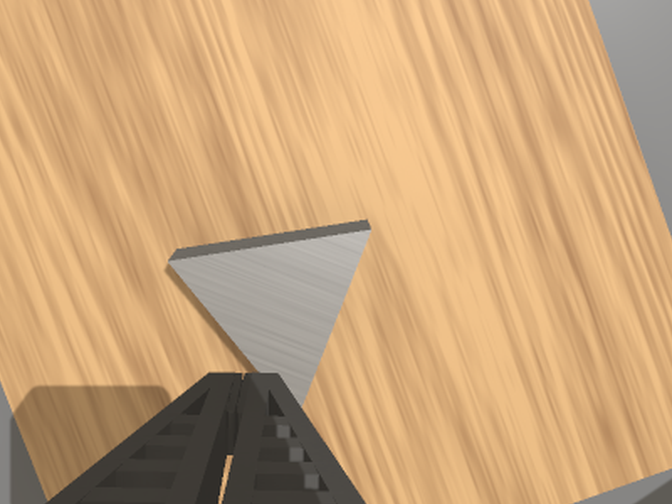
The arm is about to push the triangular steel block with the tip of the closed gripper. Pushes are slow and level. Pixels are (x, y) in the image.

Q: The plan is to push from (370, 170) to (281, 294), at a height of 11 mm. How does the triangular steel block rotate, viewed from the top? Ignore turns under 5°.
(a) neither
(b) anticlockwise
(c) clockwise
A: c
